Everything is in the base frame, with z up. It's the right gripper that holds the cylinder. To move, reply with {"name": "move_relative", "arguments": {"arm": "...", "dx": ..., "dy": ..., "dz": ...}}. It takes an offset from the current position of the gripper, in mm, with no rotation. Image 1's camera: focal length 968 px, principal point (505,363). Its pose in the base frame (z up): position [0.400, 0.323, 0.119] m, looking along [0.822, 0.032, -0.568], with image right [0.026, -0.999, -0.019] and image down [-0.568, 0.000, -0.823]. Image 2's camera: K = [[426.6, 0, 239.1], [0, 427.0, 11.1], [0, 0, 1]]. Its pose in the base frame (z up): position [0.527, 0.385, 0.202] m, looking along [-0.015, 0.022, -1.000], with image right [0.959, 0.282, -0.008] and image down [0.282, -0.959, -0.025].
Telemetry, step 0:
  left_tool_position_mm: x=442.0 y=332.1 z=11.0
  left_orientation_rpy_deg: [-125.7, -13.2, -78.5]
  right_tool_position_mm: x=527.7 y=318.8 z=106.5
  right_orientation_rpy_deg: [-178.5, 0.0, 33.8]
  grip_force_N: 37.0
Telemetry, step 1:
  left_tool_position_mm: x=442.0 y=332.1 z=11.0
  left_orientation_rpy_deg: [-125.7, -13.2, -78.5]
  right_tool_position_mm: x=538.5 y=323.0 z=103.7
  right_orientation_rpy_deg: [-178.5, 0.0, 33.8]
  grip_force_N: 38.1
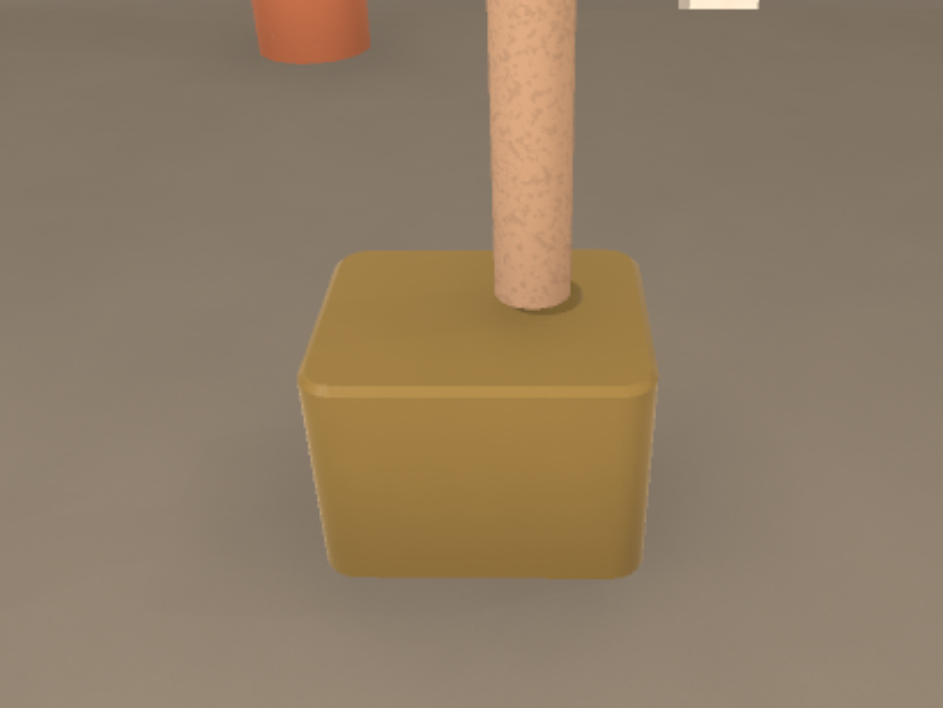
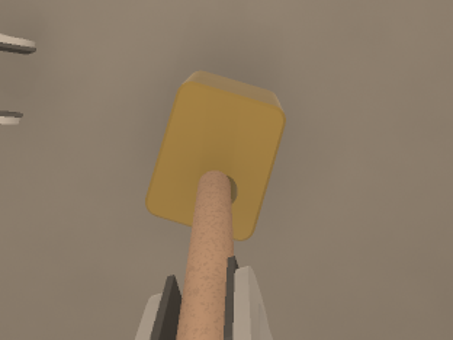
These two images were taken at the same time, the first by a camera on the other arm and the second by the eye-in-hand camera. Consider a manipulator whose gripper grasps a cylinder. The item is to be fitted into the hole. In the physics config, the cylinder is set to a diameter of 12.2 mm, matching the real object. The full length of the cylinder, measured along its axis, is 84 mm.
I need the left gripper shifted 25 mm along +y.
{"name": "move_relative", "arguments": {"arm": "left", "dx": 0.0, "dy": 25.0, "dz": 0.0}}
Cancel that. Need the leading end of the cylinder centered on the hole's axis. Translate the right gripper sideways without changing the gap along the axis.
{"name": "move_relative", "arguments": {"arm": "right", "dx": 2.9, "dy": -1.8, "dz": 0.0}}
